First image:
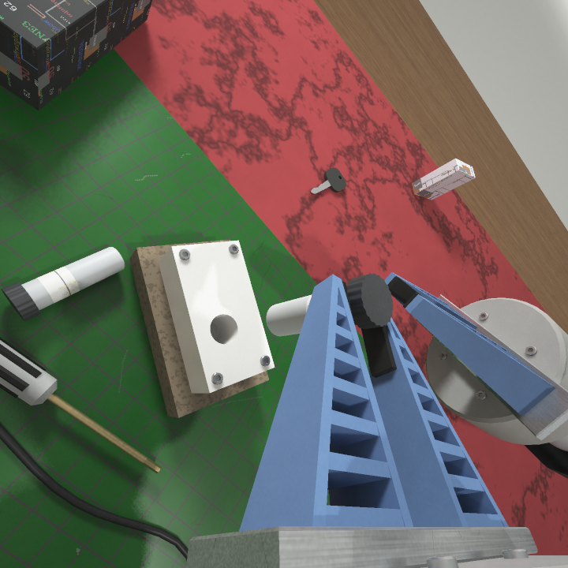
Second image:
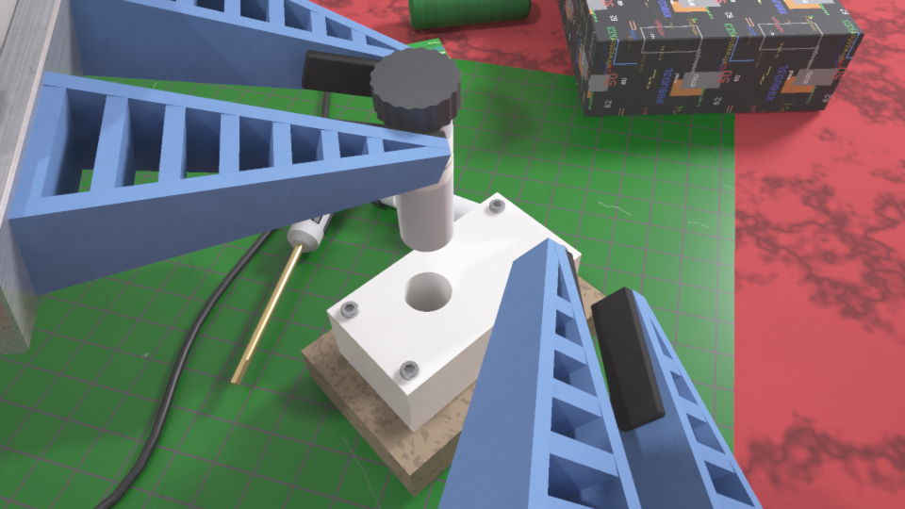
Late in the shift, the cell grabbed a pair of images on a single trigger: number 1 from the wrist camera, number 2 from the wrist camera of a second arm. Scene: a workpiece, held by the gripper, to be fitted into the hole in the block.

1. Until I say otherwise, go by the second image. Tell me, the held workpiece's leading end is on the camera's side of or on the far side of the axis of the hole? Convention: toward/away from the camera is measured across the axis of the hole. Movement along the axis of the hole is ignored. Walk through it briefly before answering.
The second image: tip at [427, 231], hole at [427, 291]
The first image: tip at [277, 320], hole at [224, 328]
Let g be the gap along the axis, d the offset away from the second image's camera, and s the offset to the right in the second image
s ≈ 1.4 mm
In the second image it looks 16.3 mm out along the axis: 0.59 g + 0.81 d = 16.3
In the first image it looks 24.0 mm out along the axis: 0.44 g - 0.68 d + 0.59 s = 24.0
Solving: g = 39.4 mm, d = -8.6 mm
So: Camera's side
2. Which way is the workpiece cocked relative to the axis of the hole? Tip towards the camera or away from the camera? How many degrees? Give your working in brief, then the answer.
Tip at [427, 231]
50 mm back along its center line: [416, 92]
If it were straight, that would be at [414, 76]
The difference has a component of 14.9 px towards the camera
At about 2.86 px/mm, that's 14.9 / 2.86 = 5.2 mm
Its rear end leans asin(5.2 / 50) = 6° that way, so its tip points away from the camera
So: Away, 6°
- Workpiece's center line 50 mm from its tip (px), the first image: [367, 301]
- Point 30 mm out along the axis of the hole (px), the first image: [251, 319]
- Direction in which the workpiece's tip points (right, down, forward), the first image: [-0.64, 0.21, 0.73]
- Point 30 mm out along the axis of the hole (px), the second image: [422, 231]
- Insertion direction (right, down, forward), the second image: [0.02, 0.63, 0.77]
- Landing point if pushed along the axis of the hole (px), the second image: [433, 312]
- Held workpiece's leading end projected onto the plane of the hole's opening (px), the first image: [238, 332]
